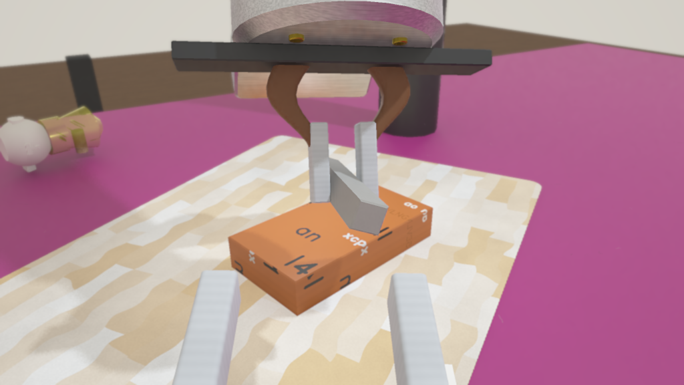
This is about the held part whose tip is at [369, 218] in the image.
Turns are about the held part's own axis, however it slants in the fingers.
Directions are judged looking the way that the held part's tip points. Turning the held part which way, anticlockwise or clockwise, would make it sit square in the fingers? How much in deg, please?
clockwise, 17°
